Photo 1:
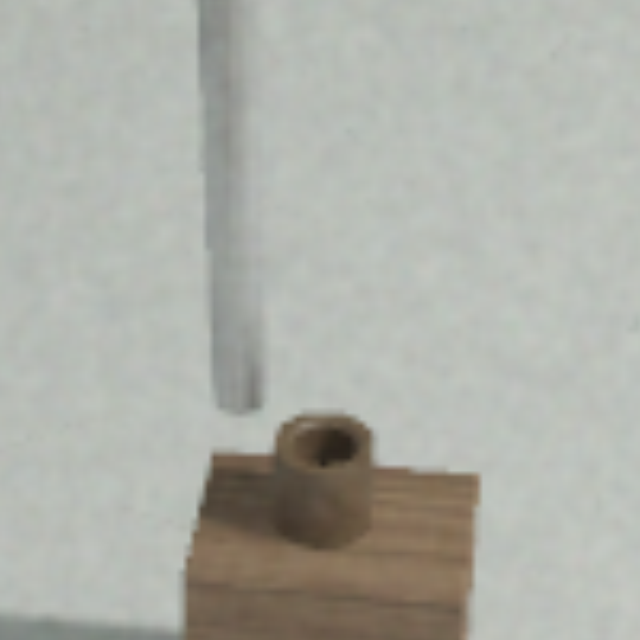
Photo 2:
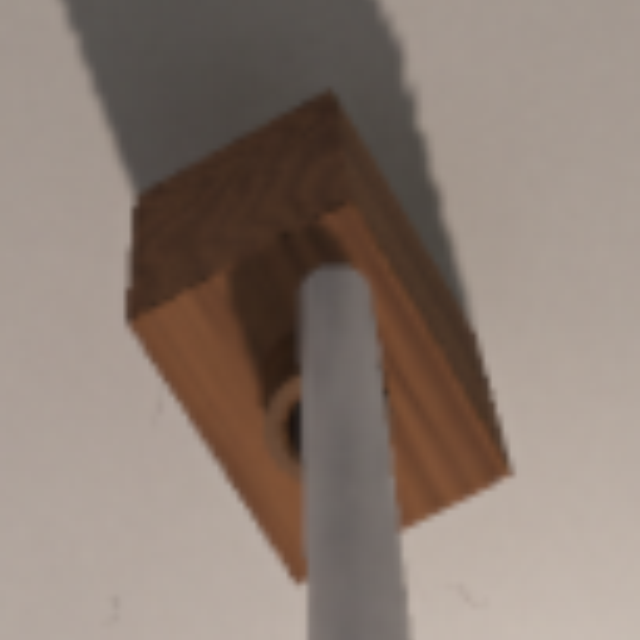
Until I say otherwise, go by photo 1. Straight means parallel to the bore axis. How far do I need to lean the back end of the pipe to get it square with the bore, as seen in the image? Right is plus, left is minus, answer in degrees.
2°

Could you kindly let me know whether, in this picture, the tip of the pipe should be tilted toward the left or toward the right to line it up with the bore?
The tip should be tilted toward the left.

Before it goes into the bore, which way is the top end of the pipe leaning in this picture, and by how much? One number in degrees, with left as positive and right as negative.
2°

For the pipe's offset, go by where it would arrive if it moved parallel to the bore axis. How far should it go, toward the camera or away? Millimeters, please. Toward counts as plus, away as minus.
+7.8 mm

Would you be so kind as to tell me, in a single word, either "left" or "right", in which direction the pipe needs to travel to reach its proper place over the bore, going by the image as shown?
right

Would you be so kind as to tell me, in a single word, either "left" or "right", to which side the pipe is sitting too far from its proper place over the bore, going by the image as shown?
left
